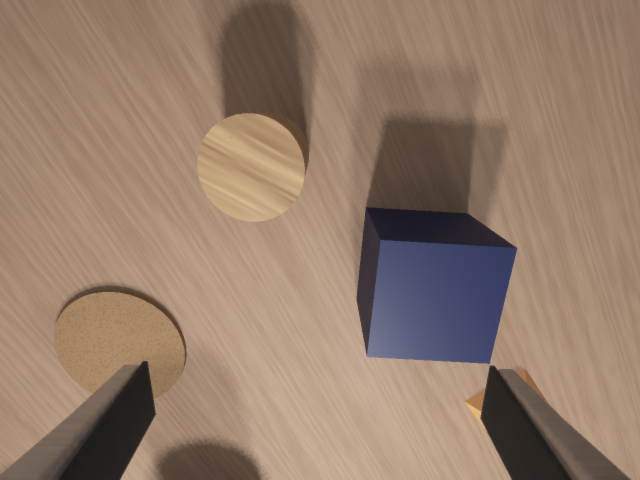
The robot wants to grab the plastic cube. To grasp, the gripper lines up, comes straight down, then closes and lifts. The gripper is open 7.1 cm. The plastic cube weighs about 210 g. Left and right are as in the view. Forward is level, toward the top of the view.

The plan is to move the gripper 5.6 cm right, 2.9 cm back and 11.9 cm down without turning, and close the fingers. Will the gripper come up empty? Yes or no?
No

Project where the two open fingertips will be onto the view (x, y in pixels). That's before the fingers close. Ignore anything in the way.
[359, 280] and [492, 282]

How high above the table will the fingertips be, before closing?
3.6 cm

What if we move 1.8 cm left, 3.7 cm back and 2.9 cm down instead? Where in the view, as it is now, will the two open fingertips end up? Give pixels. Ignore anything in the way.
[150, 422] and [374, 425]

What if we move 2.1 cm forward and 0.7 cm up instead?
[118, 318] and [517, 323]

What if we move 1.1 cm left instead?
[99, 387] and [430, 392]

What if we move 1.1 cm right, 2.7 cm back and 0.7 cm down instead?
[221, 458] and [501, 462]

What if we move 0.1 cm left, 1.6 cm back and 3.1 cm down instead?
[199, 360] and [433, 363]

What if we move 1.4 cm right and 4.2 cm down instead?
[250, 296] and [473, 299]

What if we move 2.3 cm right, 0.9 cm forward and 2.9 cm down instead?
[274, 288] and [529, 291]
